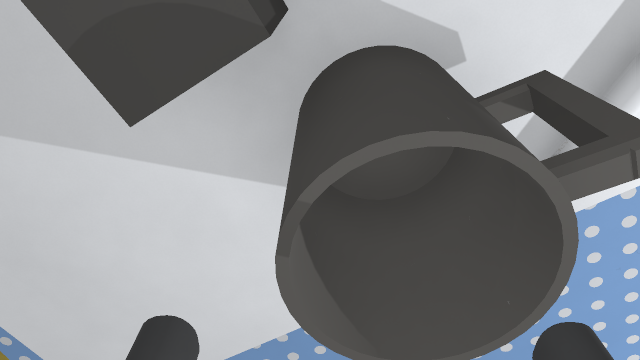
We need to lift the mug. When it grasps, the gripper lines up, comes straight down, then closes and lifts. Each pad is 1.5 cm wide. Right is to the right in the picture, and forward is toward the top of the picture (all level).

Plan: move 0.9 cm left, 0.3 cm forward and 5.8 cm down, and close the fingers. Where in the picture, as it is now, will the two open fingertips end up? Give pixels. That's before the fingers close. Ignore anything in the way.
(218, 192) and (433, 195)

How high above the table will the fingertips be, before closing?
5.6 cm

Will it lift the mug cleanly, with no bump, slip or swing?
Yes.

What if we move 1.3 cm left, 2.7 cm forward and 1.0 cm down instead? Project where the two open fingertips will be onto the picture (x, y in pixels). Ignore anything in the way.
(132, 207) and (478, 212)

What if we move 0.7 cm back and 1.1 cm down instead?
(215, 322) and (506, 327)

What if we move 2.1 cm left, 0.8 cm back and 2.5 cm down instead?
(152, 284) and (411, 288)
